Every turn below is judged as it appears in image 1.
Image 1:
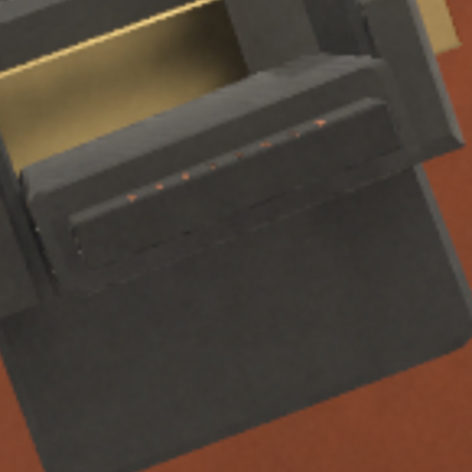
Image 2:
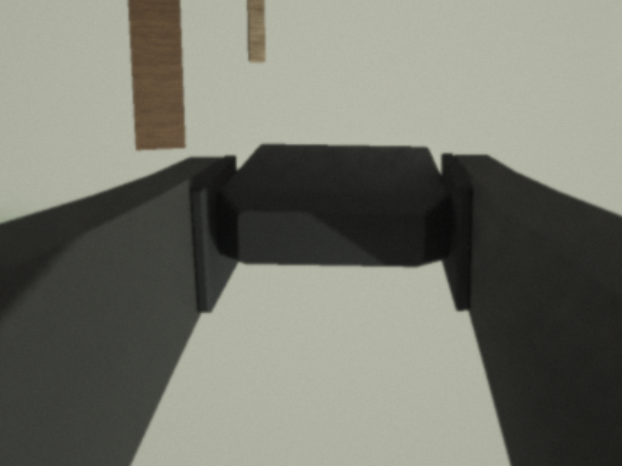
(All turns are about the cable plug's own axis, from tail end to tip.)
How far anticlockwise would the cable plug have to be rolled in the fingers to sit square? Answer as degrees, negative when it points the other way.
-1.5
